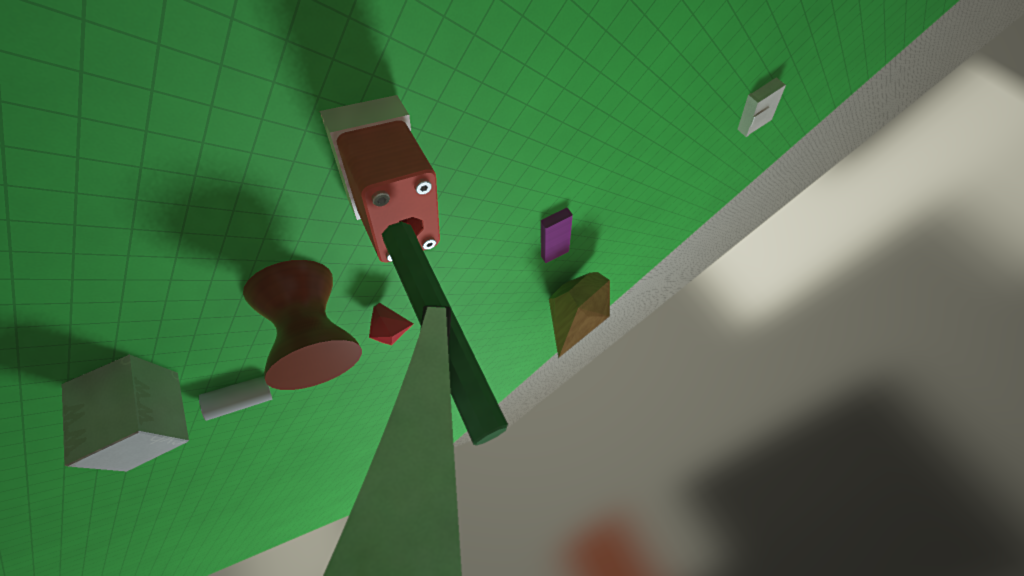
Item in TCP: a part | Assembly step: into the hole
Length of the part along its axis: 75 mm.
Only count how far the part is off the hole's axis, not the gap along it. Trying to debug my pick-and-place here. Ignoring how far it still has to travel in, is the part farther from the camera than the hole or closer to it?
Closer
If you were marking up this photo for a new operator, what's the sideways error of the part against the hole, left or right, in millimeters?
Left, 4.1 mm
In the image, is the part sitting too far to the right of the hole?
No
